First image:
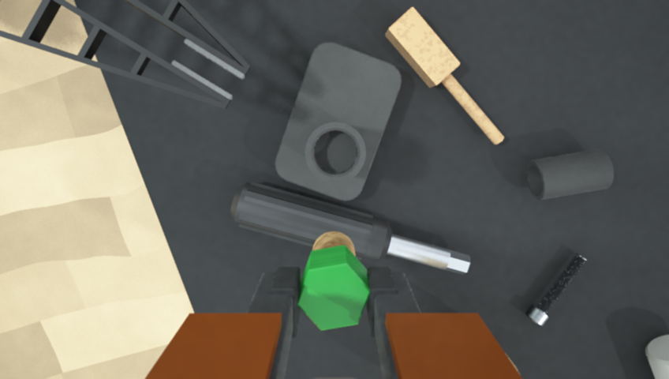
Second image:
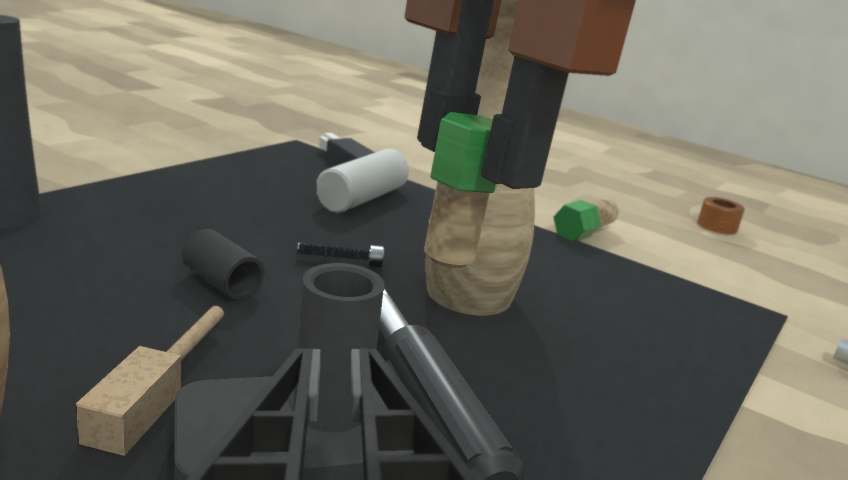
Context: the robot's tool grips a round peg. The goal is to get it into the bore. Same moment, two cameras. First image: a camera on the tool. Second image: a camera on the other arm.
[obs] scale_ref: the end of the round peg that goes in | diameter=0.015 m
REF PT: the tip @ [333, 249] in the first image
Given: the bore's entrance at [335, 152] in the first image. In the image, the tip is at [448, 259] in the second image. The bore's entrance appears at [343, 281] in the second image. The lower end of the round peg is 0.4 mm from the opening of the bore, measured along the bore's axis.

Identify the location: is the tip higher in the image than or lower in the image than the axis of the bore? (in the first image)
lower
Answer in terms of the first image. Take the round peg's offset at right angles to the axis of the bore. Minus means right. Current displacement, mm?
0.7 mm
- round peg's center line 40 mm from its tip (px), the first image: [333, 296]
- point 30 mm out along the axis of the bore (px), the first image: [336, 158]
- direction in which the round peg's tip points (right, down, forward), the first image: [0.00, -0.18, 0.98]
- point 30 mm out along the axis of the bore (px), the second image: [354, 173]
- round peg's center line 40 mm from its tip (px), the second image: [476, 125]
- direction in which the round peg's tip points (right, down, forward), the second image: [-0.18, 0.92, 0.36]
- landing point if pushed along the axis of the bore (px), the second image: [448, 261]
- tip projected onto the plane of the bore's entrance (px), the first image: [333, 249]
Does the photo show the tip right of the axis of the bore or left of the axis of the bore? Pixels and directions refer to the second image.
right
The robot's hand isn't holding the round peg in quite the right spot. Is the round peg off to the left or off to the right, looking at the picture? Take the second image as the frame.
It's off to the right.
